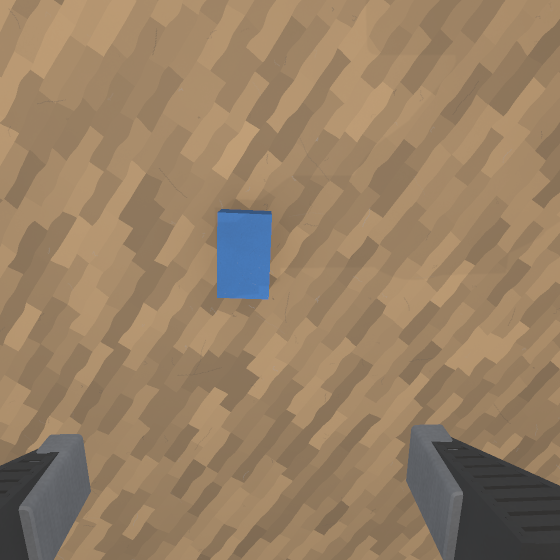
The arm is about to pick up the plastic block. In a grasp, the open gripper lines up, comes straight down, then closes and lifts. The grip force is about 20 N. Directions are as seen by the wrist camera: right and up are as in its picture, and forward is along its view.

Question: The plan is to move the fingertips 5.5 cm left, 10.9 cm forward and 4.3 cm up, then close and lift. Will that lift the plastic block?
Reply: No

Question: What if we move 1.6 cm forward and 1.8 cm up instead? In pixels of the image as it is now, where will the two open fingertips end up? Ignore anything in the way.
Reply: (112, 382) and (392, 376)

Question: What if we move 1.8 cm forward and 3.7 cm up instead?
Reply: (115, 322) and (389, 318)

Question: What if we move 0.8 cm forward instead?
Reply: (100, 451) and (399, 443)

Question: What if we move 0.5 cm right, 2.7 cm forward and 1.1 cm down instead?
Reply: (141, 458) and (397, 451)

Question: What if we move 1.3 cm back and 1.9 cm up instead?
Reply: (60, 412) and (425, 403)

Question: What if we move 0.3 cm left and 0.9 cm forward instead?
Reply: (93, 449) and (390, 441)
